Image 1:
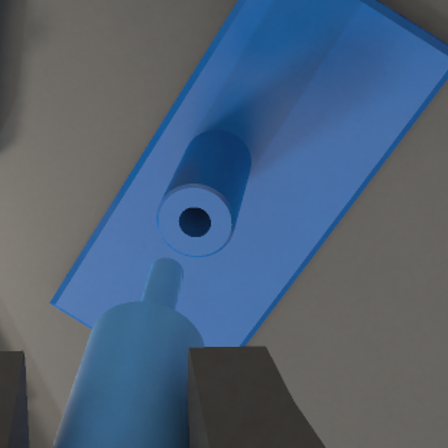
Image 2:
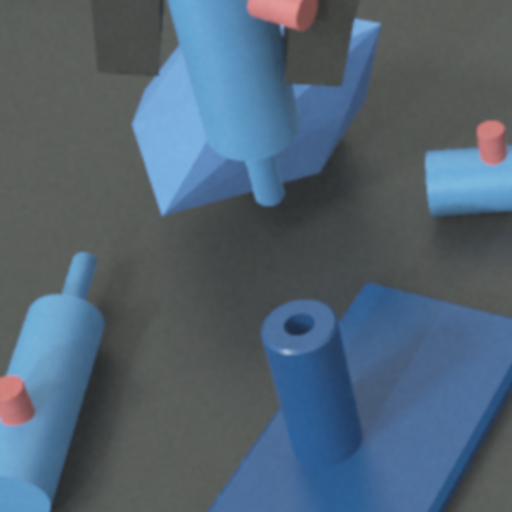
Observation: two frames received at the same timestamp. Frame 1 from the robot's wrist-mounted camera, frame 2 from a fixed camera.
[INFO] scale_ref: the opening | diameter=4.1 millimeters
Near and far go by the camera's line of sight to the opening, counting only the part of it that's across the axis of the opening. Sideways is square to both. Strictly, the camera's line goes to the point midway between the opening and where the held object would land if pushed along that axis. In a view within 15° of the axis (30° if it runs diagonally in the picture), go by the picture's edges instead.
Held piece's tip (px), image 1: [167, 271]
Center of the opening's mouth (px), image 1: [194, 222]
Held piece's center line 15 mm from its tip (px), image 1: [143, 362]
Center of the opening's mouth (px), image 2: [299, 324]
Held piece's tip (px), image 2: [270, 195]
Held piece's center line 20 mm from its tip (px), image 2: [243, 85]
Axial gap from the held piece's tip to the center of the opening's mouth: 20.6 mm
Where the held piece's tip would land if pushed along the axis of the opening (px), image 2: [298, 310]
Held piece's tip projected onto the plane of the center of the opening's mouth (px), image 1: [194, 201]
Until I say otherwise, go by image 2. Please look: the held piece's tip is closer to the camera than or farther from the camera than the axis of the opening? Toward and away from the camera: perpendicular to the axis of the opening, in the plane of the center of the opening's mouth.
Farther
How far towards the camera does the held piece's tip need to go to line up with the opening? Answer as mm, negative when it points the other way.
2.7
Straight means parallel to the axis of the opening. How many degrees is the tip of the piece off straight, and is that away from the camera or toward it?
9°, away from the camera
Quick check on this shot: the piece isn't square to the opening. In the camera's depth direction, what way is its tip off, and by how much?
Away from the camera, 9°
